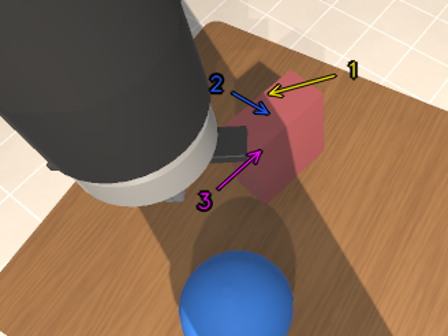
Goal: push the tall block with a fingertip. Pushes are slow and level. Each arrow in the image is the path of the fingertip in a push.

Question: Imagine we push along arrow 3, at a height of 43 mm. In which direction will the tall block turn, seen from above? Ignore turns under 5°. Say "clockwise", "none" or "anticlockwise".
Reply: none
